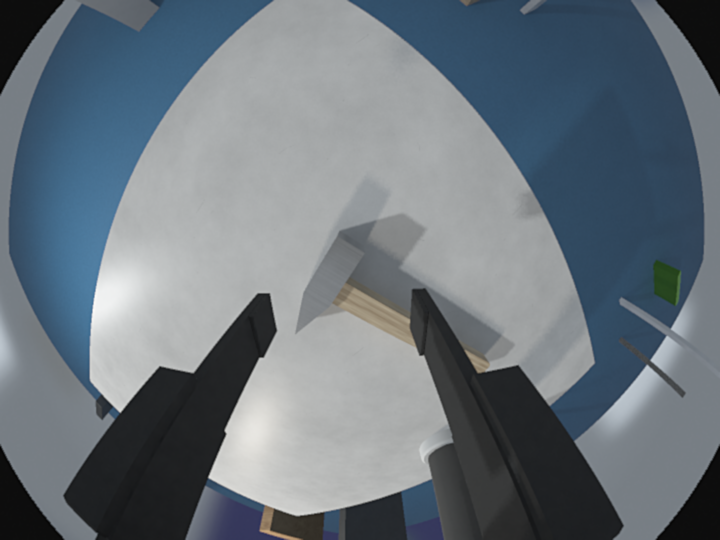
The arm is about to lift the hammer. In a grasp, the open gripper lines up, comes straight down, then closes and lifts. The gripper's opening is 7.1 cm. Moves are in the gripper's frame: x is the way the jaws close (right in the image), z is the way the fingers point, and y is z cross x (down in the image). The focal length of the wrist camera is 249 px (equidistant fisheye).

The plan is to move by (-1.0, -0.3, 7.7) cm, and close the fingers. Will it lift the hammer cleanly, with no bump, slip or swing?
Yes

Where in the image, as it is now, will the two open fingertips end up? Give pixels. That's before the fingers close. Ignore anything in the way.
(290, 264) and (378, 261)

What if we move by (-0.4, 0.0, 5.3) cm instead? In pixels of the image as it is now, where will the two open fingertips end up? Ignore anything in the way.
(290, 277) and (389, 274)

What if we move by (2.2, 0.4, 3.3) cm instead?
(323, 292) and (433, 288)

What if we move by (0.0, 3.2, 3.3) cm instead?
(295, 329) and (398, 327)

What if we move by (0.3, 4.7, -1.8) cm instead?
(287, 399) and (415, 397)

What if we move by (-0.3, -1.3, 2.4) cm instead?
(277, 274) and (397, 270)

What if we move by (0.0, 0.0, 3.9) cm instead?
(291, 284) and (398, 281)

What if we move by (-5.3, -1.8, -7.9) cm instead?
(83, 360) and (236, 407)

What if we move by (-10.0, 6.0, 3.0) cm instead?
(193, 354) and (265, 361)
